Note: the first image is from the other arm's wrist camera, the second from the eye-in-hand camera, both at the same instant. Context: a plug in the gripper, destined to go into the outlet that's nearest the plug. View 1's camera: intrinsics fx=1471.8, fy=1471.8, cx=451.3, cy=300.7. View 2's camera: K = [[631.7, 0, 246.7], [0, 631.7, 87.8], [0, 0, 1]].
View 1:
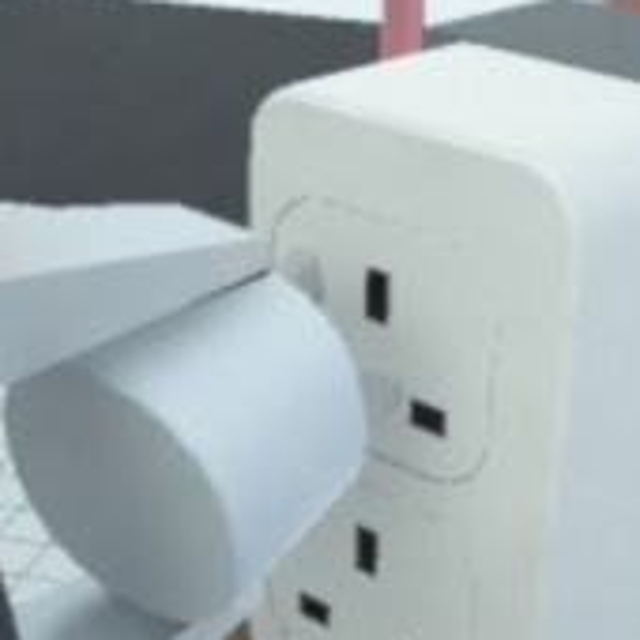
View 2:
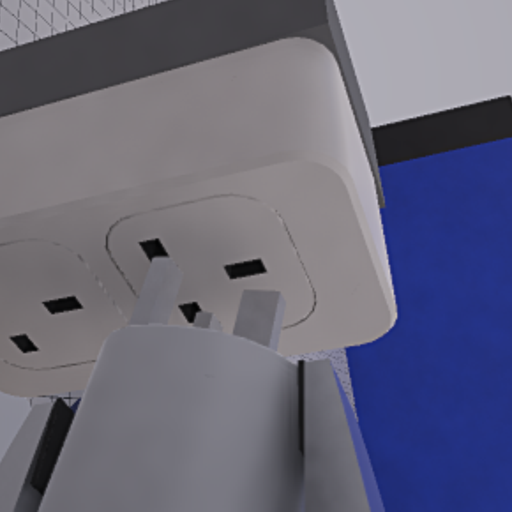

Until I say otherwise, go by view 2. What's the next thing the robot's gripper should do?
Swing the plug's back end 9° right and 12° to the near side, pivoting on its leading end. Shift the plug 4 mm left and 6 mm to the far side. Then push it straight in.
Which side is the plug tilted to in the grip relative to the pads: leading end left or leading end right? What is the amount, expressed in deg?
13° right
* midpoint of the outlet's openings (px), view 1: [375, 340]
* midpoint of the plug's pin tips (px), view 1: [319, 313]
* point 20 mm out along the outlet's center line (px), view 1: [286, 382]
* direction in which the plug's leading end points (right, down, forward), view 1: [0.50, -0.52, 0.69]
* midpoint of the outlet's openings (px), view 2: [213, 275]
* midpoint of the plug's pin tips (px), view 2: [231, 293]
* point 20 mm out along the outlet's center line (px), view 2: [204, 357]
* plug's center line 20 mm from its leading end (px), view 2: [205, 392]
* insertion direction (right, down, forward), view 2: [0.05, -0.56, 0.83]
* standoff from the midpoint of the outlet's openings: 9 mm
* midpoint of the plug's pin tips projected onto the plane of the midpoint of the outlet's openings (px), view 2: [234, 259]
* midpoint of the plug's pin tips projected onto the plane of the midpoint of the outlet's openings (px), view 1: [358, 296]
